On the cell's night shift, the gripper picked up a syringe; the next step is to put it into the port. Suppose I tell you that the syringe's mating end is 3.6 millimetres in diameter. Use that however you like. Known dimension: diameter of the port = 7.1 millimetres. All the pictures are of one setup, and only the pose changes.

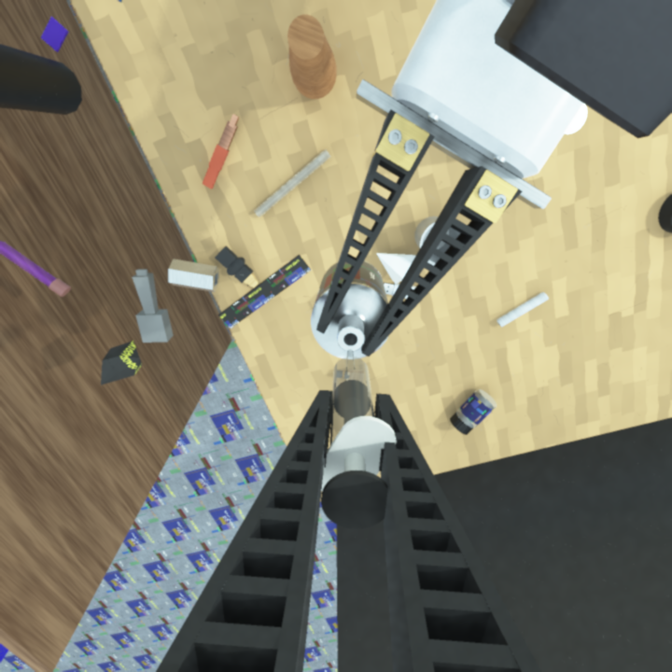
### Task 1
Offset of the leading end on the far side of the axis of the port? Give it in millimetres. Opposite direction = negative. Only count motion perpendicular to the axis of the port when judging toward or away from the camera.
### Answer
-1.3

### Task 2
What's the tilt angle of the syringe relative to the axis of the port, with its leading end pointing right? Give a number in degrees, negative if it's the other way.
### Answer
-2
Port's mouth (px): (350, 339)
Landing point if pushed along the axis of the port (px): (350, 337)
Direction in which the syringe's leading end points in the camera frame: [0.02, -0.37, 0.93]
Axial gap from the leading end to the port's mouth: 17.5 mm

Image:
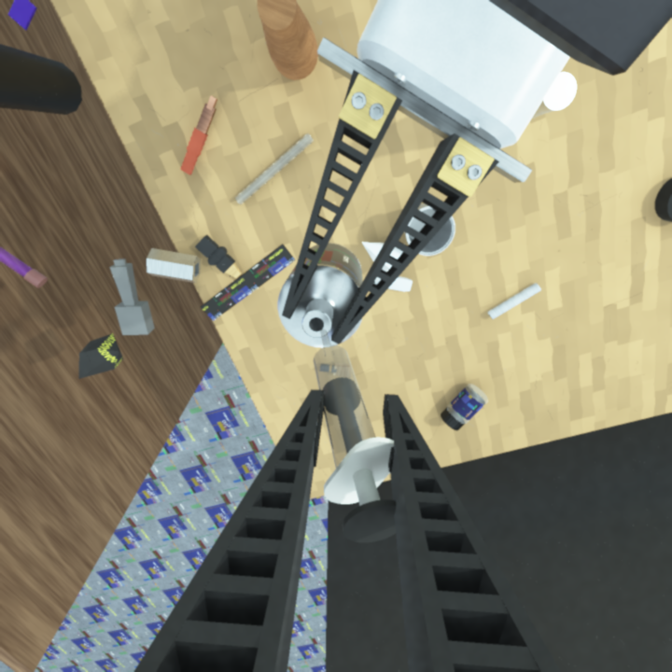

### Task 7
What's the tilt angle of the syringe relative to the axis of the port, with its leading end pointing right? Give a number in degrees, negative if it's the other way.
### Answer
-15
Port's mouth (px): (316, 324)
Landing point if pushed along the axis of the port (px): (324, 324)
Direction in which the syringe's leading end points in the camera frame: [-0.18, -0.57, 0.80]
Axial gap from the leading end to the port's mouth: 8.5 mm

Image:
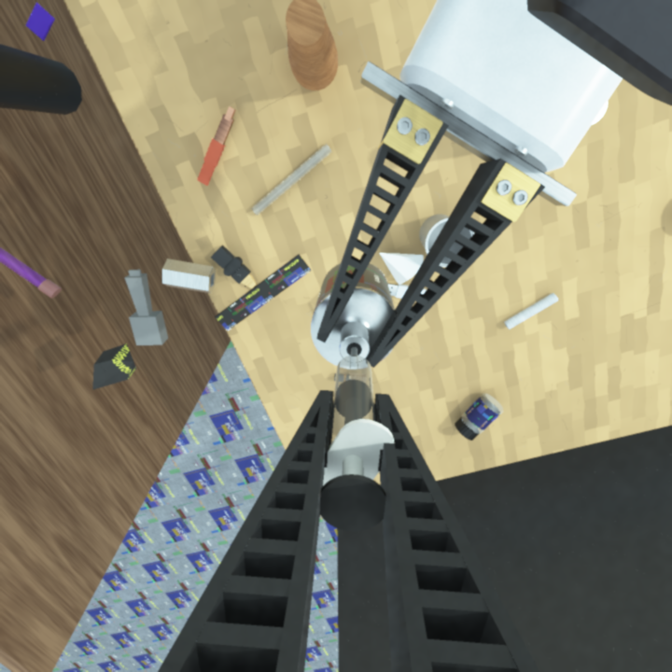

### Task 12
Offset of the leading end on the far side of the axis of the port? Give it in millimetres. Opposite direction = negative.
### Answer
0.0

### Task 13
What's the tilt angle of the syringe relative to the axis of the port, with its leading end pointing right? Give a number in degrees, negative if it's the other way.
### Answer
0
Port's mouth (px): (354, 349)
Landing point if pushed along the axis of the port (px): (354, 349)
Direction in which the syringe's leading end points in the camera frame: [0.05, -0.40, 0.92]
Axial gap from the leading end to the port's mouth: 0.2 mm

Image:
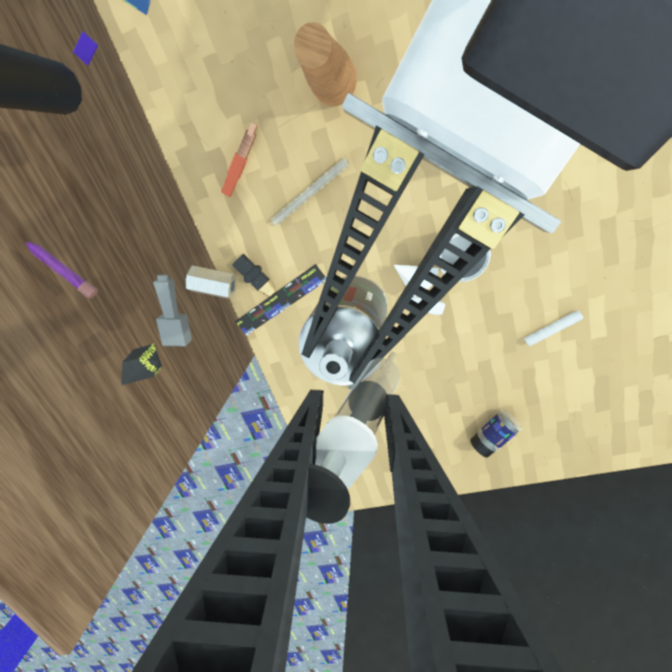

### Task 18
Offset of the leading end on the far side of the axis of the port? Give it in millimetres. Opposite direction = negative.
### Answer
-13.2

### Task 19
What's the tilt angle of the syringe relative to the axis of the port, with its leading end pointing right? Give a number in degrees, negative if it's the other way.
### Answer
11
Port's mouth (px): (333, 367)
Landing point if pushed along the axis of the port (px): (393, 353)
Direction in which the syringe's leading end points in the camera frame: [0.35, -0.36, 0.87]
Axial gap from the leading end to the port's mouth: 0.6 mm

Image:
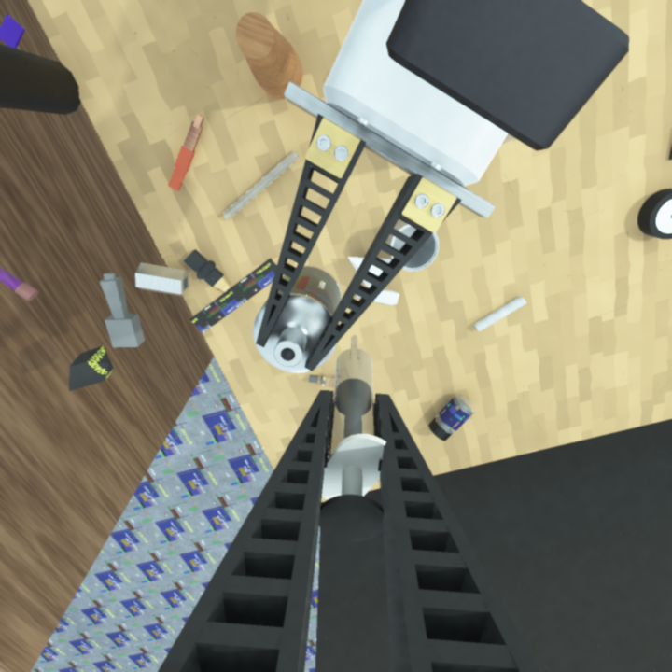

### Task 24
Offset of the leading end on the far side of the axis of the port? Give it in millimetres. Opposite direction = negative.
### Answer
-17.5

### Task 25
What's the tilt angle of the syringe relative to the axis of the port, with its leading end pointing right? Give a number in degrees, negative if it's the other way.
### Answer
-1
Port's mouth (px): (287, 354)
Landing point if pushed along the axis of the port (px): (354, 333)
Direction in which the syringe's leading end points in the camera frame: [0.05, -0.52, 0.86]
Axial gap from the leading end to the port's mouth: 5.2 mm

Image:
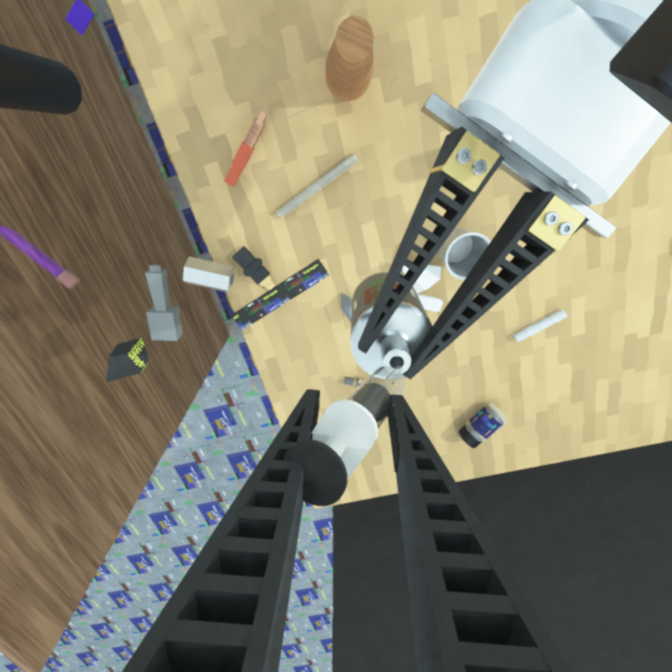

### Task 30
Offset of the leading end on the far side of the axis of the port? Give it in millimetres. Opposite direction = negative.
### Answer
-1.8

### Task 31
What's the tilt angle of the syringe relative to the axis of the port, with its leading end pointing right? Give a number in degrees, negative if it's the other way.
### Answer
17
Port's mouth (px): (396, 362)
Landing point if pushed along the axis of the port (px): (397, 358)
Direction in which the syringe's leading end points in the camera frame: [0.39, -0.22, 0.90]
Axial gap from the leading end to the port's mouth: 9.9 mm

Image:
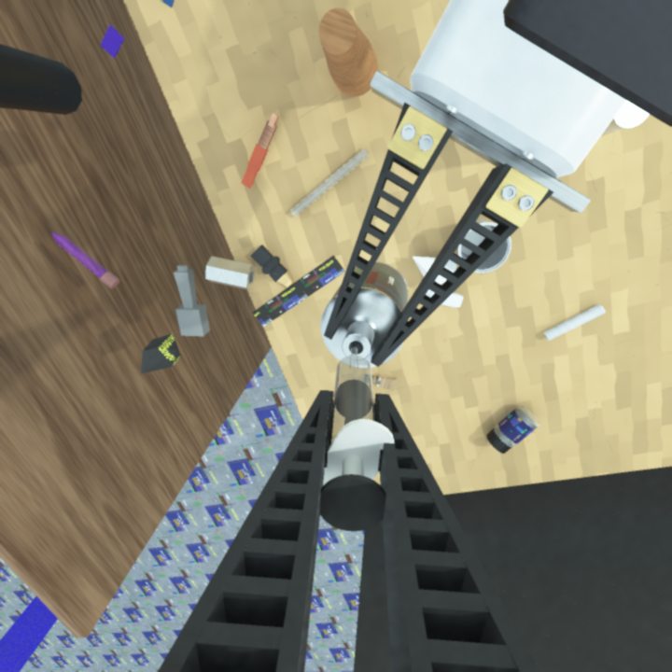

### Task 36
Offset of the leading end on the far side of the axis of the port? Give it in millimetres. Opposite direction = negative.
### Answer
-1.7

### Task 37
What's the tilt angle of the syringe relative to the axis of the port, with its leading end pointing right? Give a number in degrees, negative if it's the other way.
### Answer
-8
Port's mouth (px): (356, 347)
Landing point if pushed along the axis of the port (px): (356, 344)
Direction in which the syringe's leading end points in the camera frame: [0.05, -0.40, 0.92]
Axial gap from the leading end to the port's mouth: 6.3 mm

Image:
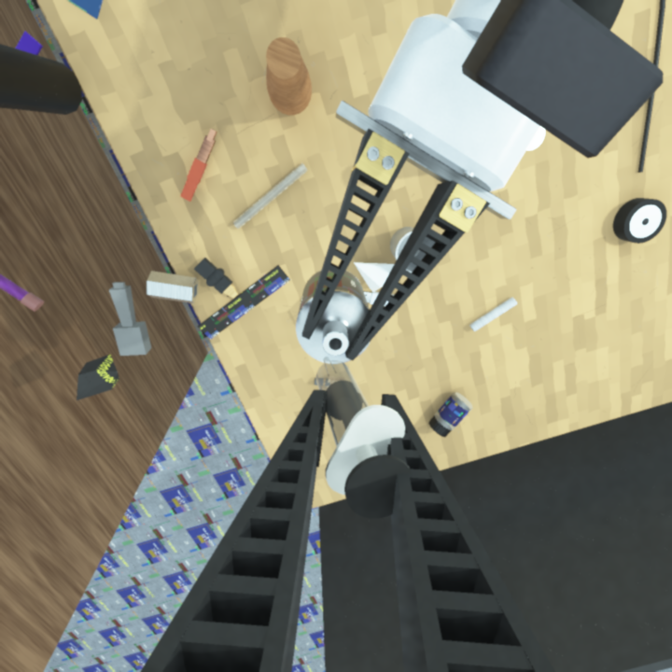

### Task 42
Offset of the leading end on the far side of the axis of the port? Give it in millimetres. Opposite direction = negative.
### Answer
-3.1

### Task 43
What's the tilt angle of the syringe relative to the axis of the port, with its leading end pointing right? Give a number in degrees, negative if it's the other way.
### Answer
-9
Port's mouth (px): (335, 344)
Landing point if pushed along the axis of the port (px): (326, 338)
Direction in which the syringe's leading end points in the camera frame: [-0.17, -0.29, 0.94]
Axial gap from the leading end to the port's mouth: 25.5 mm
